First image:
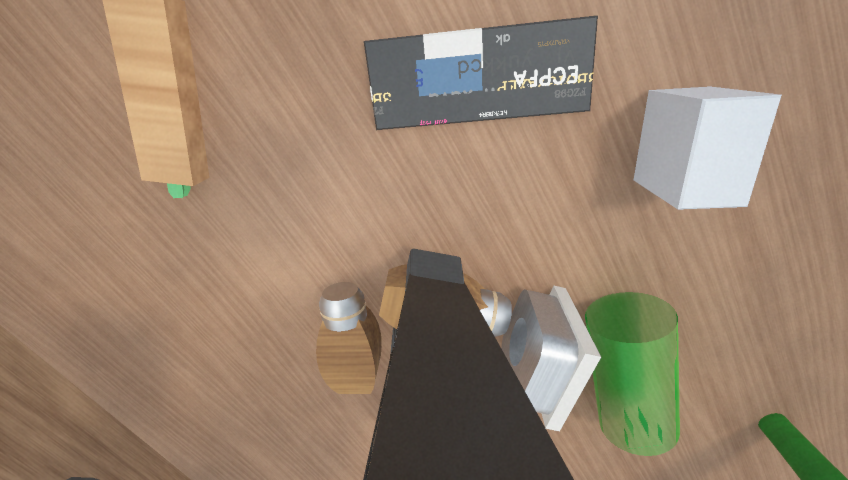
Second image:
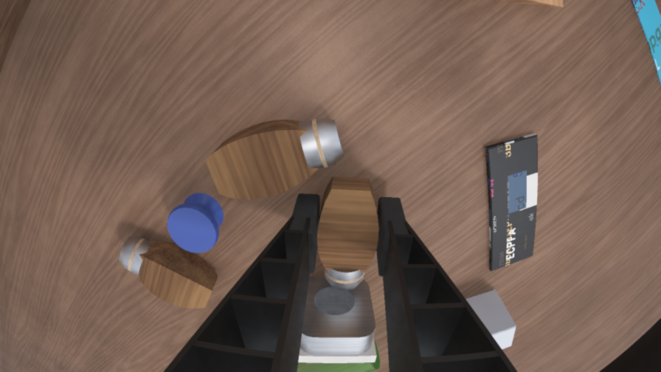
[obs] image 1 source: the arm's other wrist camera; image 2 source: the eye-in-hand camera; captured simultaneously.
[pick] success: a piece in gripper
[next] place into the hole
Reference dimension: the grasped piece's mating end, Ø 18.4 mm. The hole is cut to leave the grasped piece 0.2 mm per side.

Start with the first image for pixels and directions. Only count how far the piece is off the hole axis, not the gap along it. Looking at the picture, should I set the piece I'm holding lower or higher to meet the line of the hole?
lower

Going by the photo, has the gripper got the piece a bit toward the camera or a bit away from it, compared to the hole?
A bit away from the camera, 4.3 mm.
